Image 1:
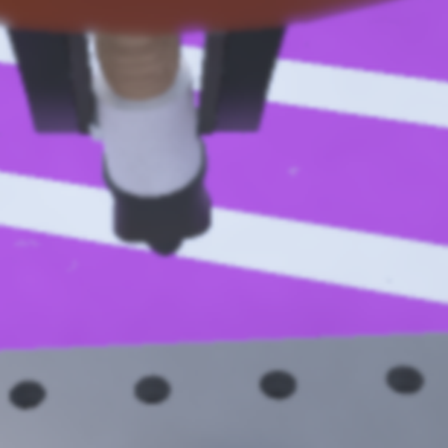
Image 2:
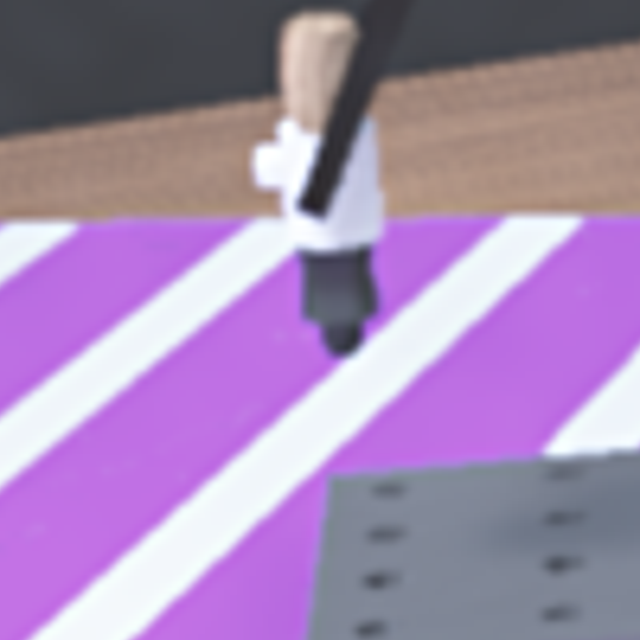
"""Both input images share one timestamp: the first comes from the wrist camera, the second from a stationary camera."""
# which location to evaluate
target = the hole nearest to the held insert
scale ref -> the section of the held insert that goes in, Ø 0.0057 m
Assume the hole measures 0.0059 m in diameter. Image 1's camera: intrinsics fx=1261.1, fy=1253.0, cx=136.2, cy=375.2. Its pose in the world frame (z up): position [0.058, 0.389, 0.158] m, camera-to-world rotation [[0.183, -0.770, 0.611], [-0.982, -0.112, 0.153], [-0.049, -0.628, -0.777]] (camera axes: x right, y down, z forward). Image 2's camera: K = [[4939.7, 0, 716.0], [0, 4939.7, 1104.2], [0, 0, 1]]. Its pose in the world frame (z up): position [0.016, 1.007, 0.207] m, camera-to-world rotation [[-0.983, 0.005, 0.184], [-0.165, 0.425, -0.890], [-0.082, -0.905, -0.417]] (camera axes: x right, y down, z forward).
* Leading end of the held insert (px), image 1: x=166, y=245
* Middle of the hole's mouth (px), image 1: x=152, y=389
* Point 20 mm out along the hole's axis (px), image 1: x=146, y=303
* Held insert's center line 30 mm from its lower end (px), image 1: x=142, y=76
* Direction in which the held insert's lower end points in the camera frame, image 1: [0.11, 0.59, 0.80]
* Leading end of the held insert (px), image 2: x=344, y=353
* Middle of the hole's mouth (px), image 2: x=383, y=580
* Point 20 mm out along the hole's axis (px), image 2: x=366, y=431
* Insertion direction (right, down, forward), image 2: [0.08, 0.91, 0.42]
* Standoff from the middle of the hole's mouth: 29.5 mm
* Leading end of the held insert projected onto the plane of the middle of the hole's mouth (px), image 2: x=369, y=573
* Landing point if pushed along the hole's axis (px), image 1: x=172, y=379
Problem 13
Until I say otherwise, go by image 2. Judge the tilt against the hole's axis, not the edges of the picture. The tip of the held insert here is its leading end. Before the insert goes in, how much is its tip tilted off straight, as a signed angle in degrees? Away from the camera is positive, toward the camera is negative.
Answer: +4°
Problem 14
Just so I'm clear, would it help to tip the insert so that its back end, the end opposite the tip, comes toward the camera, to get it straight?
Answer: No
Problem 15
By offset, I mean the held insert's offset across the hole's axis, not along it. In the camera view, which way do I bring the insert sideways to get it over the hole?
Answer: To the right
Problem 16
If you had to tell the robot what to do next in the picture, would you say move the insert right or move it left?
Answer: I'd say move it right.
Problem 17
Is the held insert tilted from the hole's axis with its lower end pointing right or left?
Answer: Left
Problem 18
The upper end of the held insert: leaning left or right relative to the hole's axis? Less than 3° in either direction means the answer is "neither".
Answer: neither
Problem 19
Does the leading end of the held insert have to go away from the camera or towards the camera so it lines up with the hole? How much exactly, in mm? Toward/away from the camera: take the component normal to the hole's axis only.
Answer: Towards, 3.3 mm
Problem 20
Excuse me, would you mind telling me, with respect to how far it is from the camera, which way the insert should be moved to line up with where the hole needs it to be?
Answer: Nearer the camera
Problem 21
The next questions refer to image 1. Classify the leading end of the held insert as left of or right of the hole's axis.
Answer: Right
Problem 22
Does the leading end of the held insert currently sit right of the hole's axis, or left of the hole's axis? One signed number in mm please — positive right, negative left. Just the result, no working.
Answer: 3.2
